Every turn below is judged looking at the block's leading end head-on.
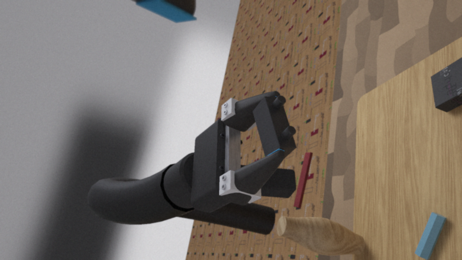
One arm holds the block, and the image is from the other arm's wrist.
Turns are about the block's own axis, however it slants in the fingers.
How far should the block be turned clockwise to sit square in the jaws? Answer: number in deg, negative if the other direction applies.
+14
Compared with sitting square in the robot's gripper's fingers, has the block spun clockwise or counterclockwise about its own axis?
counterclockwise
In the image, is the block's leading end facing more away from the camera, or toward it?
toward
